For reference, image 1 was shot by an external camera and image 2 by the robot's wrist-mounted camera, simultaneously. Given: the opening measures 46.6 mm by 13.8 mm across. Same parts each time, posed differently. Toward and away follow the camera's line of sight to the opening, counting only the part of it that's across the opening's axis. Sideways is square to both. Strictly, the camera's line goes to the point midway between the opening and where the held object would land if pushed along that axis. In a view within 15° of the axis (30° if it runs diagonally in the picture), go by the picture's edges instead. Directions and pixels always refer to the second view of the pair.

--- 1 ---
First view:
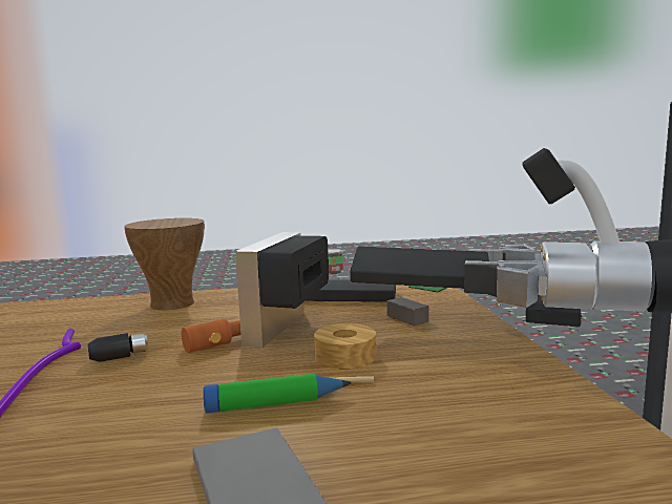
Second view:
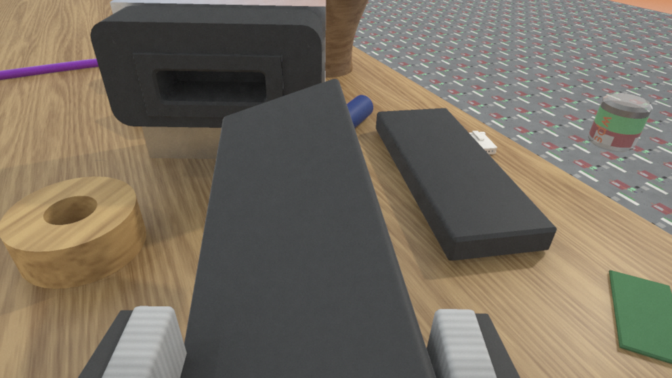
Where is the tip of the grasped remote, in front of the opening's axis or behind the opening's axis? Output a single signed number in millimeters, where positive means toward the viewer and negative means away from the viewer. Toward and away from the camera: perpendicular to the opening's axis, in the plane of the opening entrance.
16.6

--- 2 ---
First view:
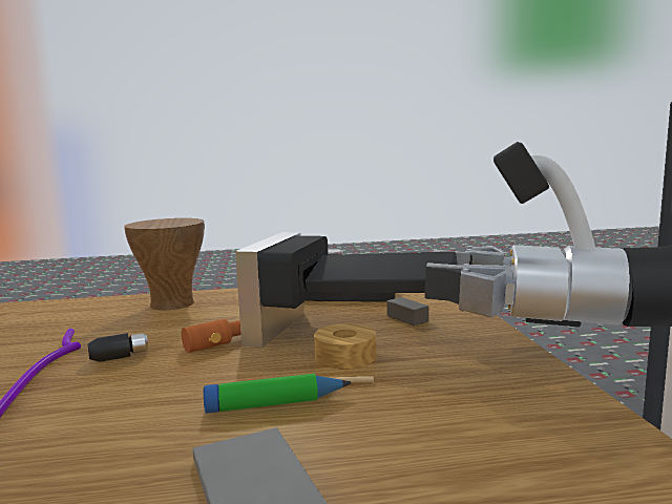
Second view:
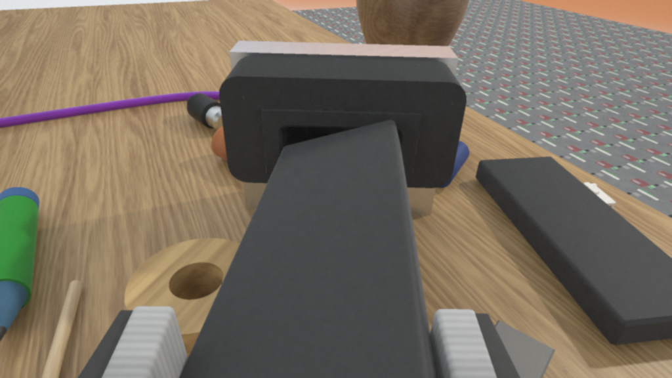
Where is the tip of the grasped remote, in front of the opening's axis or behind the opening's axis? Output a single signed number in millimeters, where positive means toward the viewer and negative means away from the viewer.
0.0
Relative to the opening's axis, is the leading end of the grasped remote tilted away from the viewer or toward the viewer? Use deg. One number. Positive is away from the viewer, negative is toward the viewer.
4

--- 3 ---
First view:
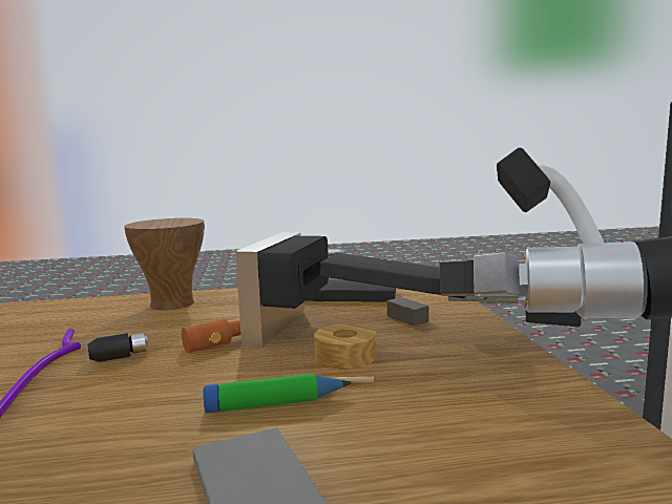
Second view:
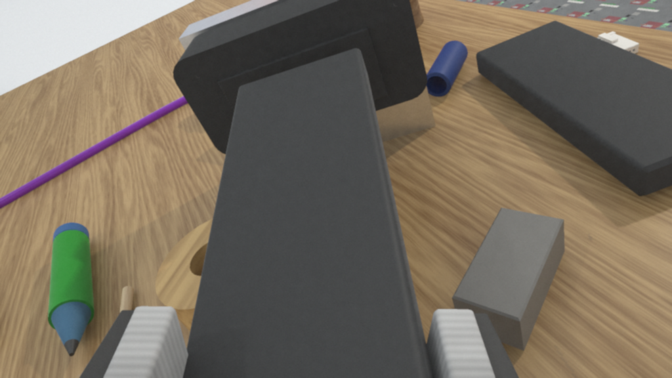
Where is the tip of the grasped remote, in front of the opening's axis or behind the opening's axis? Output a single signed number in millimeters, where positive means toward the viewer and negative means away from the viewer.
9.1
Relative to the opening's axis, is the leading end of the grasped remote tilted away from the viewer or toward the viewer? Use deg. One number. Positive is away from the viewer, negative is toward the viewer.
-6

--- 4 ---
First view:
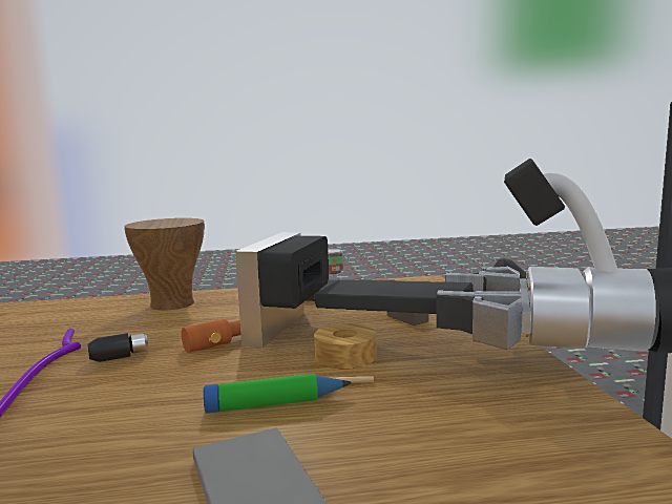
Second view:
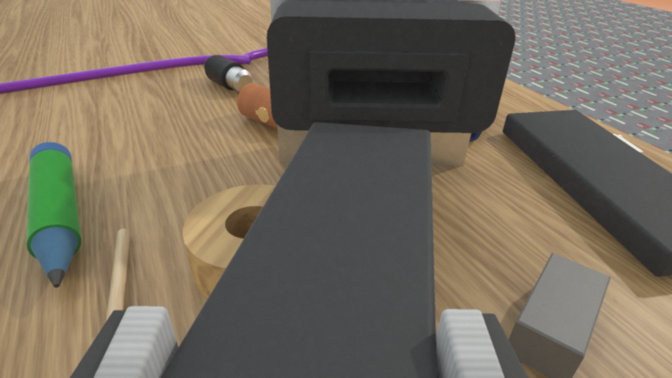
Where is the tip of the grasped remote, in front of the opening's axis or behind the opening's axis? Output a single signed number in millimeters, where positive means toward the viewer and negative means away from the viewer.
-12.9
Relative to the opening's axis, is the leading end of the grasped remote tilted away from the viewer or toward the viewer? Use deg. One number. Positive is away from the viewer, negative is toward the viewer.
7
